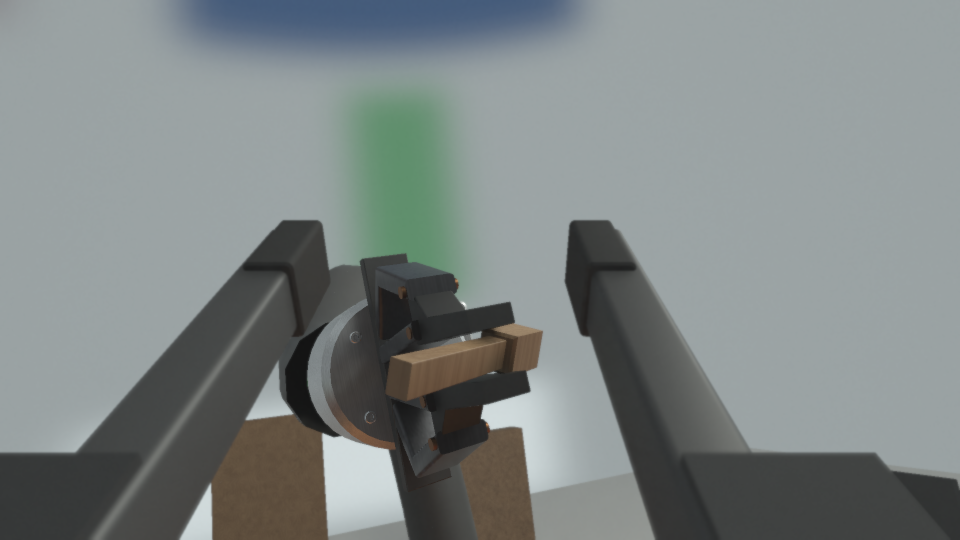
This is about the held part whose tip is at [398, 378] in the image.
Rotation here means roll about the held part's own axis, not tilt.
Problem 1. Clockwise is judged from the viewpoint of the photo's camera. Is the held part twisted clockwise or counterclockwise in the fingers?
Clockwise
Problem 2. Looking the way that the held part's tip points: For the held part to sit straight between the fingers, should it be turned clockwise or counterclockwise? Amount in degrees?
24.3 degrees clockwise
